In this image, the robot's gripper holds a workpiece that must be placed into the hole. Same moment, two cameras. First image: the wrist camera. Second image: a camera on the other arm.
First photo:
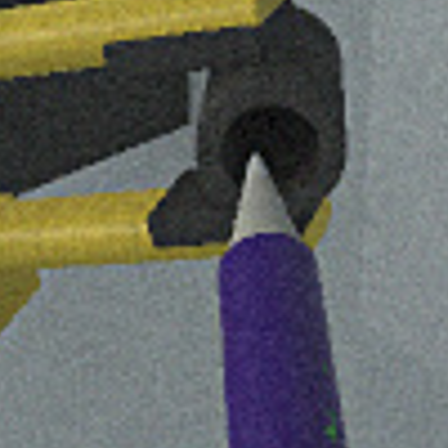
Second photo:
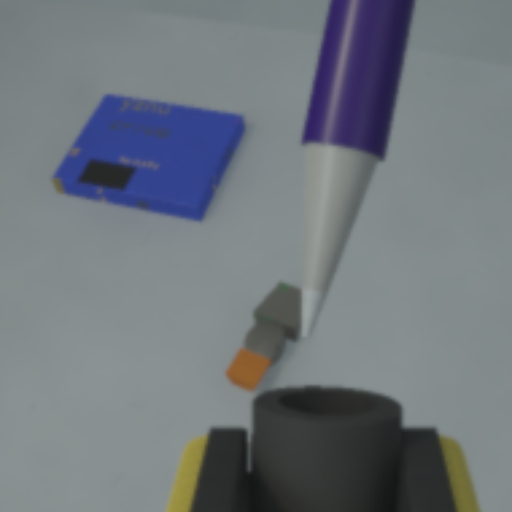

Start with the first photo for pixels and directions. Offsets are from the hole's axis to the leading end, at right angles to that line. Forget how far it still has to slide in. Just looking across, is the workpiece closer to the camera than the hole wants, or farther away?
closer
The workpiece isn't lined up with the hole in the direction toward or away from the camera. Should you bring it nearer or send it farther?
Farther
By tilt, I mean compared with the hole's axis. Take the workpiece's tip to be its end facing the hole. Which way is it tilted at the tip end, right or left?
left
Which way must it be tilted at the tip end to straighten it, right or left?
right
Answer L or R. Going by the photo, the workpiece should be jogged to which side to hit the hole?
R
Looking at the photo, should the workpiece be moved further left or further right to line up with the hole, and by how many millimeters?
Further right, 2.1 mm
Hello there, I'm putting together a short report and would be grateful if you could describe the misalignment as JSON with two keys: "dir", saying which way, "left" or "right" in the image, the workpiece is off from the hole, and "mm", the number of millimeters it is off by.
{"dir": "left", "mm": 2.1}
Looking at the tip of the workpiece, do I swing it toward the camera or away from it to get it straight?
Away
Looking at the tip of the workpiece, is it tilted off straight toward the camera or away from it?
Toward
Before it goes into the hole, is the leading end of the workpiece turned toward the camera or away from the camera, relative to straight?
toward
